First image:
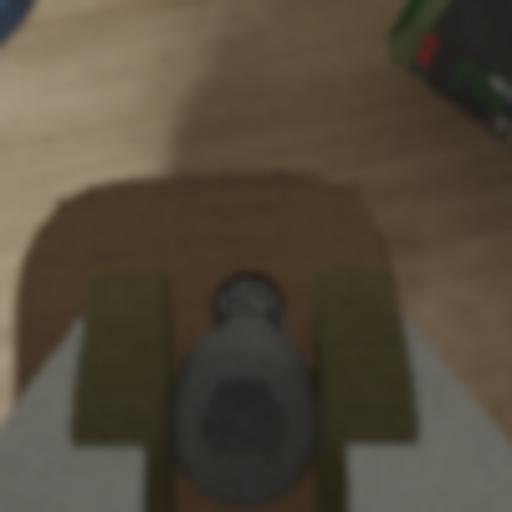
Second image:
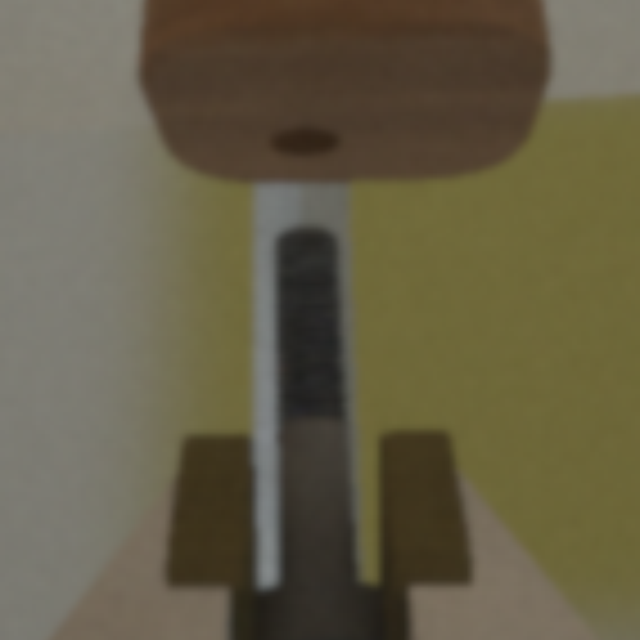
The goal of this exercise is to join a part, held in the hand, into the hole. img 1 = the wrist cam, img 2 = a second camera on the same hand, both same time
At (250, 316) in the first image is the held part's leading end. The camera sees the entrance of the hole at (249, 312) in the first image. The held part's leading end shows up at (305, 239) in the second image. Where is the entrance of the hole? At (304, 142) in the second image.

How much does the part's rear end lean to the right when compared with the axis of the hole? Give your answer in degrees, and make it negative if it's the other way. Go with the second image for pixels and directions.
1

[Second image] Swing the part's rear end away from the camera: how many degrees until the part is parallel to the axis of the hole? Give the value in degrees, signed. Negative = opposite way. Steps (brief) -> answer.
If it were straight, the part would be seen about 73° from end-on
It's seen about 64° from end-on
Its rear end leans 73 - 64 = 9° nearer to the camera, so its tip points further from the camera
Answer: 9
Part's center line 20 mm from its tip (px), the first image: (246, 375)
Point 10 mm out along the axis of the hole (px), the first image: (250, 315)
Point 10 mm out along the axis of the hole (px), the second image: (306, 248)
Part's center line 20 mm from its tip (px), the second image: (314, 482)
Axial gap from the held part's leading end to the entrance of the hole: 9.3 mm
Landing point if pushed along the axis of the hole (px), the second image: (304, 142)
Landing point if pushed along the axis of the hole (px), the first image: (249, 313)
